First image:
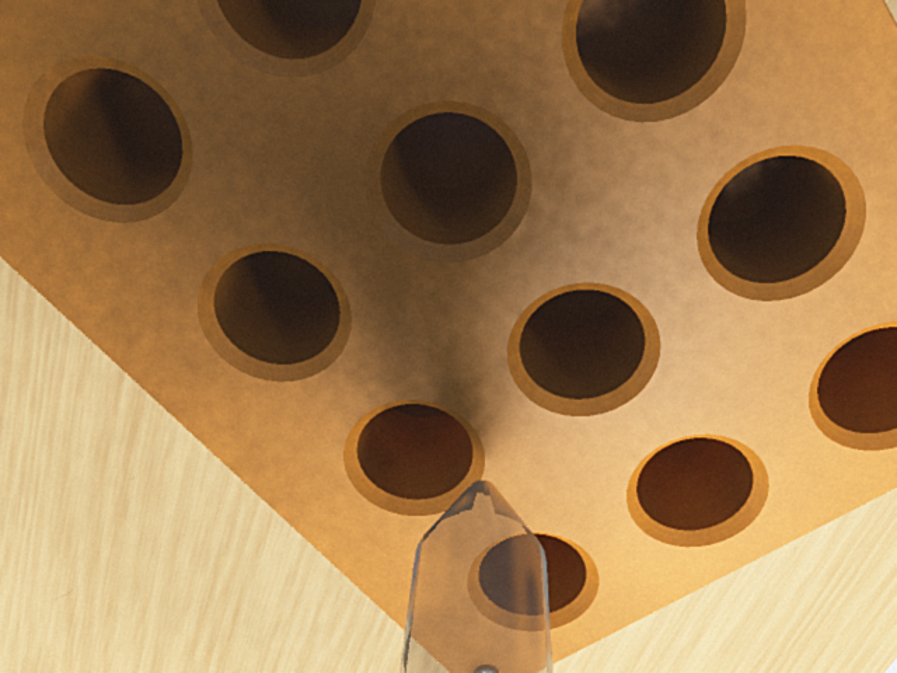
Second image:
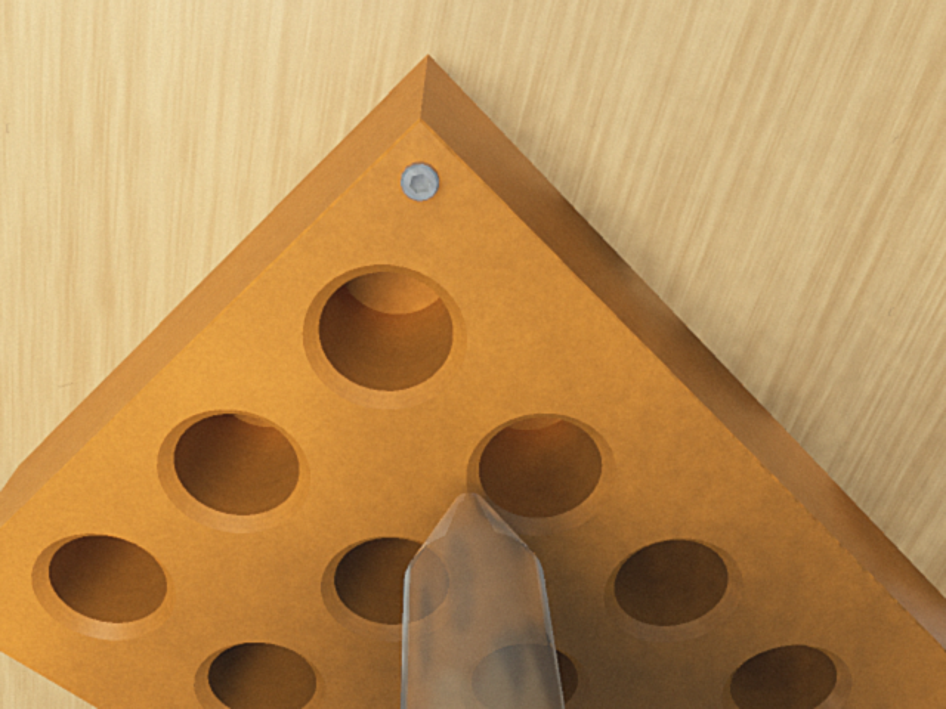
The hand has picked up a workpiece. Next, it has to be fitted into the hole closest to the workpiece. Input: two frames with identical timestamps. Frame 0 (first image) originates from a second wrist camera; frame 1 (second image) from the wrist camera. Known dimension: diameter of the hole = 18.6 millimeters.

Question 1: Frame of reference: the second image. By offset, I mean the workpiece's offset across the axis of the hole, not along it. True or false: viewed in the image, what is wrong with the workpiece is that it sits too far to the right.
False
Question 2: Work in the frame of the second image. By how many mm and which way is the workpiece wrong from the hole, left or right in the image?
11 mm left
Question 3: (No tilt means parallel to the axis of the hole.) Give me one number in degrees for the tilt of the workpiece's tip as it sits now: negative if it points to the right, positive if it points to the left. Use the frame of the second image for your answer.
+2°
